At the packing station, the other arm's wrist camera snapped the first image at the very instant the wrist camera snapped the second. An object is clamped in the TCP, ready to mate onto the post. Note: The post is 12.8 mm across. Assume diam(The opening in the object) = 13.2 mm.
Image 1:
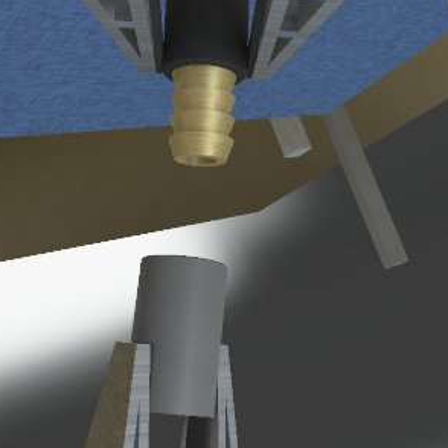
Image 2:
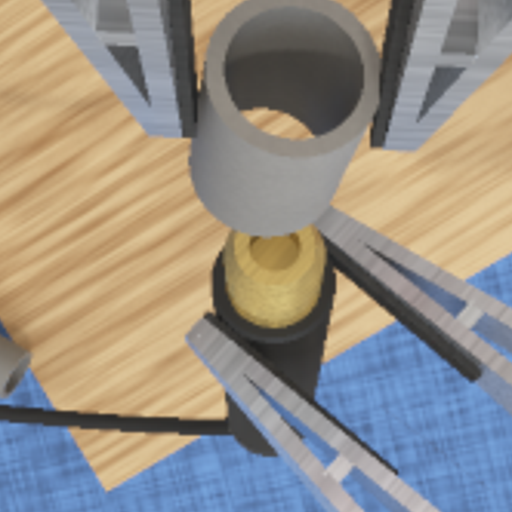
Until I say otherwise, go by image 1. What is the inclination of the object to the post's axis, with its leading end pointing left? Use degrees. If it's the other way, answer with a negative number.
-3
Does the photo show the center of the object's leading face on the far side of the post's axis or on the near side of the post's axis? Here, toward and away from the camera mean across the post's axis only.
Far side
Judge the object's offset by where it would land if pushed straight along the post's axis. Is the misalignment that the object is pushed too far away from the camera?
Yes
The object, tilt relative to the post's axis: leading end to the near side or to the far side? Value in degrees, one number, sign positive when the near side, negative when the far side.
-5
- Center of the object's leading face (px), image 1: [184, 263]
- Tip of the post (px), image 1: [200, 160]
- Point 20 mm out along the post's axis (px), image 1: [195, 264]
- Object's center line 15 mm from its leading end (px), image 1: [175, 342]
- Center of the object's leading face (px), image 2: [264, 165]
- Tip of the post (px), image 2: [274, 246]
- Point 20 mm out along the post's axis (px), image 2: [276, 196]
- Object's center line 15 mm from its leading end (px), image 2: [279, 118]
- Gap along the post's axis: 19.5 mm
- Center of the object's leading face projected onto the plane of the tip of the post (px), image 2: [264, 216]
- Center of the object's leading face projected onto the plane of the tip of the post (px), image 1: [189, 164]
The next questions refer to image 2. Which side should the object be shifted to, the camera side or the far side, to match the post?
The camera side, 3.8 mm.
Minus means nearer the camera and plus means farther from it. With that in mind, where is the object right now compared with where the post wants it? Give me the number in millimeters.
+3.8 mm
